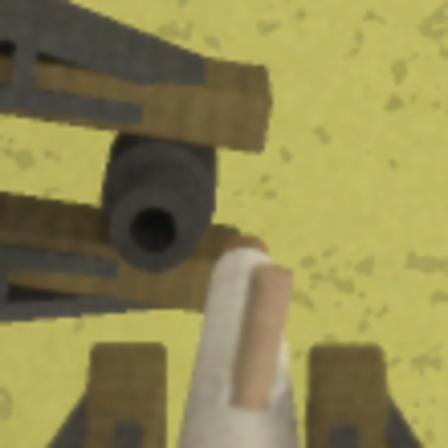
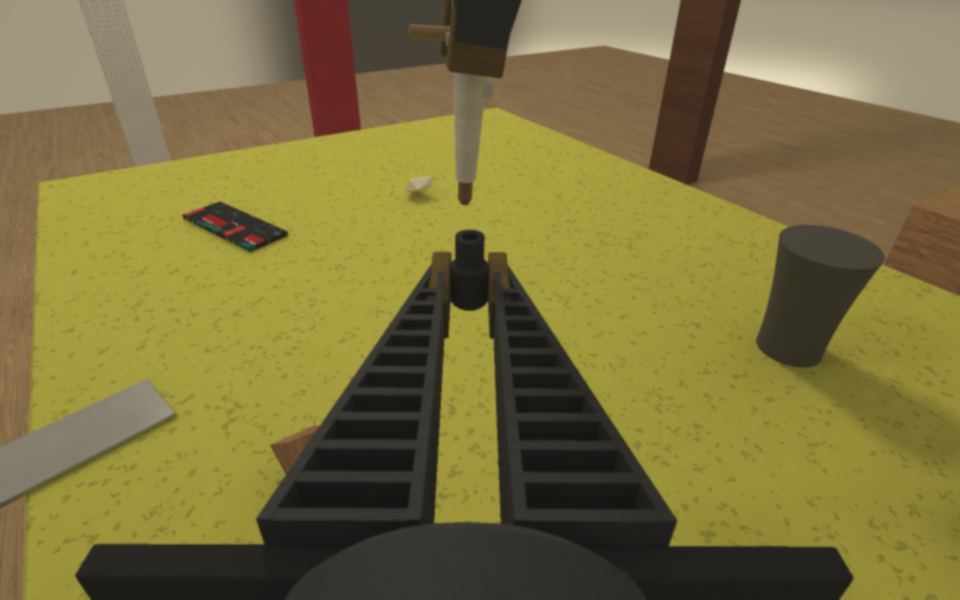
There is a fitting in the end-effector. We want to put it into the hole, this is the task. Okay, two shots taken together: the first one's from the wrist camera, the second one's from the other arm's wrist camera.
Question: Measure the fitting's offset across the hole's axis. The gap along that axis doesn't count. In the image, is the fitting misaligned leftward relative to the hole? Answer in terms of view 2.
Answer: Yes

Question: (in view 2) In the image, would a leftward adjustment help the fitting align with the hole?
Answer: No

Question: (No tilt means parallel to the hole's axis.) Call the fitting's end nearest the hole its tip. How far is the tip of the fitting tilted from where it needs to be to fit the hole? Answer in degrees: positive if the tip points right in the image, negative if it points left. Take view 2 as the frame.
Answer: -2°

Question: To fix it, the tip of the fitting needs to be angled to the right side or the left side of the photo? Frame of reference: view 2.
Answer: It needs to be angled to the right side.

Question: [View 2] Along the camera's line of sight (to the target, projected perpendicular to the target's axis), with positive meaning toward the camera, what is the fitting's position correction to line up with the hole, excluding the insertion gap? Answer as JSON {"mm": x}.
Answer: {"mm": 9.0}

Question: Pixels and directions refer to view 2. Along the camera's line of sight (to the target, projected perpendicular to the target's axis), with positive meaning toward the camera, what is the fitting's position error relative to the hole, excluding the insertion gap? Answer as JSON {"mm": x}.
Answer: {"mm": -9.0}

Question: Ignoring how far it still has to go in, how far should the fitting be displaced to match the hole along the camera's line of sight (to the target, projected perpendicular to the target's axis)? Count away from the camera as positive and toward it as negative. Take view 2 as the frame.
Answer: -9.0 mm
